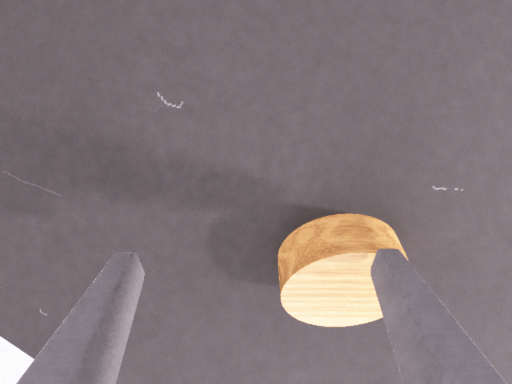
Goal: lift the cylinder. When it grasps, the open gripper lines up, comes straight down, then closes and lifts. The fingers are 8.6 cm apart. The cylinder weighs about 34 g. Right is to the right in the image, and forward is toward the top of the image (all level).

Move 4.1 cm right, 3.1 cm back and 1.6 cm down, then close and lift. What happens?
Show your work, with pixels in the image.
Open fingertips: (251, 274) and (433, 271)
Their height above the table: 0.9 cm
Way in: clear.
The fingers overlap it by 1.2 cm from their tips.
Width at the pads: 5.7 cm
Once gripped, the pads press on it head-on.
Weight: about 34 g
Center of mass: (341, 274), 0.2 cm horizontally from the middle of where it's gripped
The pads can hold that.
Answer: It's held firmly, and lifts cleanly.
